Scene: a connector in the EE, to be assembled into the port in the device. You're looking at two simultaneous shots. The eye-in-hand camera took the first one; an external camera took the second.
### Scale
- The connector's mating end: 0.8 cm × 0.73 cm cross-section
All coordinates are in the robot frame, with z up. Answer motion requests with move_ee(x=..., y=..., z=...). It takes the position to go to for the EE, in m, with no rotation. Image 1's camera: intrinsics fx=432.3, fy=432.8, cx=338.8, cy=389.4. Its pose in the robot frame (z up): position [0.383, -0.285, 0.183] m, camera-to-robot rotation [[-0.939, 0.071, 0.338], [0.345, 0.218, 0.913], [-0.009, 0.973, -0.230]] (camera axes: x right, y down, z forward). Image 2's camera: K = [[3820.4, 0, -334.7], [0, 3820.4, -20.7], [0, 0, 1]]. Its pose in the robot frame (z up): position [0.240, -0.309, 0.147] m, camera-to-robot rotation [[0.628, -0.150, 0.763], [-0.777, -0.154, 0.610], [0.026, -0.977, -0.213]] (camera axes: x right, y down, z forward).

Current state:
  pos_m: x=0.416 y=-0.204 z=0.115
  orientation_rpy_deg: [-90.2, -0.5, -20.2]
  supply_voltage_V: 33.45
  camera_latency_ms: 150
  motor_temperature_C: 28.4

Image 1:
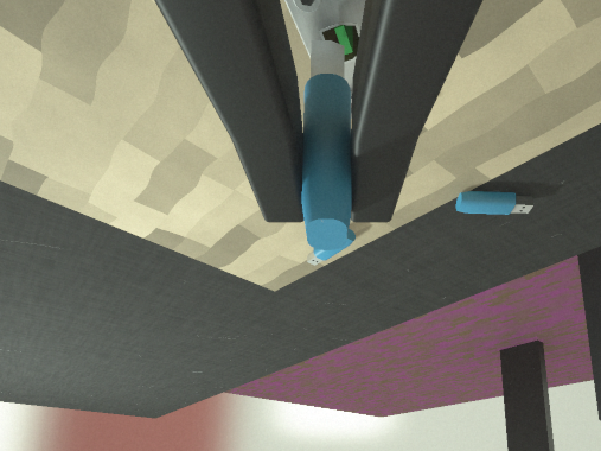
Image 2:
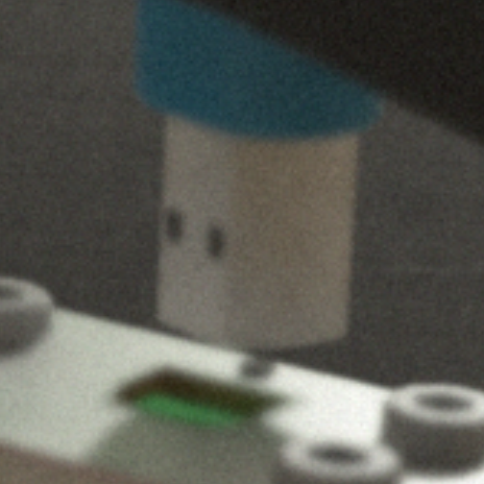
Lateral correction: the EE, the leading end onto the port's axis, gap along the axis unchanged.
move_ee(x=0.412, y=-0.203, z=0.115)

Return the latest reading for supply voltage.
33.45 V
